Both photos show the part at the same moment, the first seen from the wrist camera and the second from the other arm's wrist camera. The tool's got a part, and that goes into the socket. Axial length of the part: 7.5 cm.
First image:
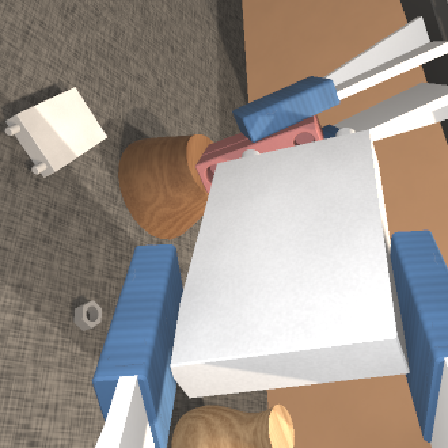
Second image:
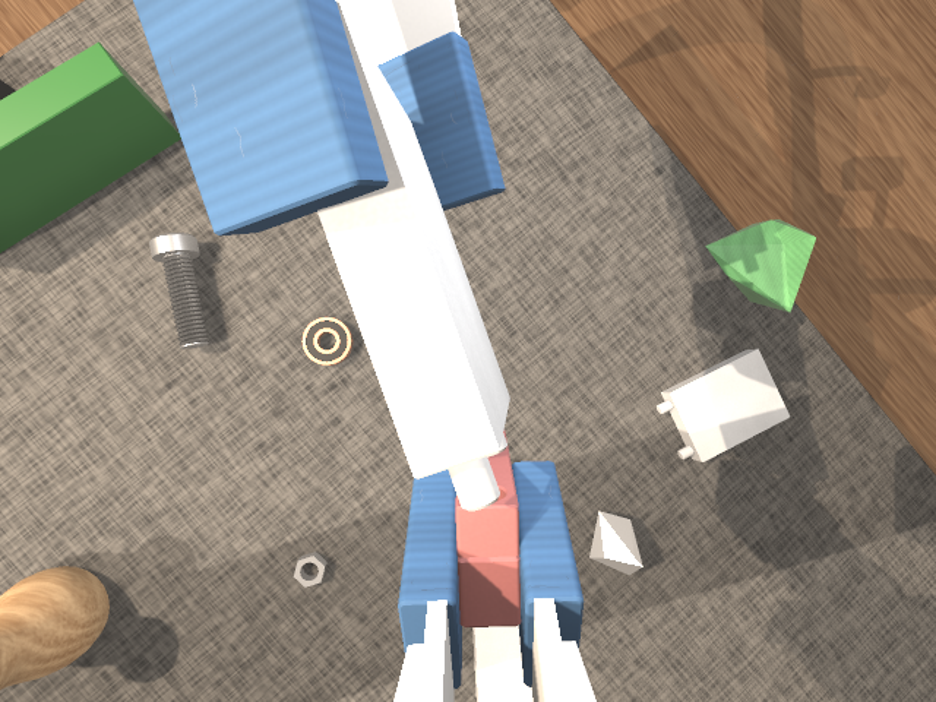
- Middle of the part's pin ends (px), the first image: (297, 145)
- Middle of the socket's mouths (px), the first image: (259, 159)
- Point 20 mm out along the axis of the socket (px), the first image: (253, 181)
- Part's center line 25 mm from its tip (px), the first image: (294, 199)
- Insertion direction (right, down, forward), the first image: [0.05, -0.25, 0.97]
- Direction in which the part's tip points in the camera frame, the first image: [0.06, -0.56, 0.82]
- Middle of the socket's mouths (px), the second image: (484, 460)
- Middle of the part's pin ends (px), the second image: (489, 473)
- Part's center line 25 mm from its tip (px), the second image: (443, 347)
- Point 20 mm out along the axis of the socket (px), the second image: (481, 367)
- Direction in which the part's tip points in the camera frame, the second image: [0.34, 0.94, 0.02]
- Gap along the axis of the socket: 3 mm
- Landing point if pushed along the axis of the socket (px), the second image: (489, 488)
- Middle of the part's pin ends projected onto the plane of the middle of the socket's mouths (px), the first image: (298, 143)
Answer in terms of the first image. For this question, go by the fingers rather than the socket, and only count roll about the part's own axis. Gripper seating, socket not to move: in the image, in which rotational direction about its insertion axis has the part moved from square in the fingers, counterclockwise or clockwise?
Counterclockwise
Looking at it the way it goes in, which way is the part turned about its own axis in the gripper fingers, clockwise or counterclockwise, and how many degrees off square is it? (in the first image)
16° counterclockwise
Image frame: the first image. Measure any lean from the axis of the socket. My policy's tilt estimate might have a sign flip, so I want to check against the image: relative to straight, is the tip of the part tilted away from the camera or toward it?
The tip is tilted toward the camera.
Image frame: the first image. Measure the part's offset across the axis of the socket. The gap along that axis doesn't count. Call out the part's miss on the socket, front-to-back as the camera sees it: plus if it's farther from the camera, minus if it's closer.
-8 mm
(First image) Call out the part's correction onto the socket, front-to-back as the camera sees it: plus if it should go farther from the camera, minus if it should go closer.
+8 mm
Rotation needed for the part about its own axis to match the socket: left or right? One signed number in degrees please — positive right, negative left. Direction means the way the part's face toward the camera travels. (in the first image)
-4
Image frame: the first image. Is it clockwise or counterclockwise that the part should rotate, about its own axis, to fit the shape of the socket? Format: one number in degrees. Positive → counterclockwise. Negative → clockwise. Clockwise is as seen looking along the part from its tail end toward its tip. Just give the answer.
4
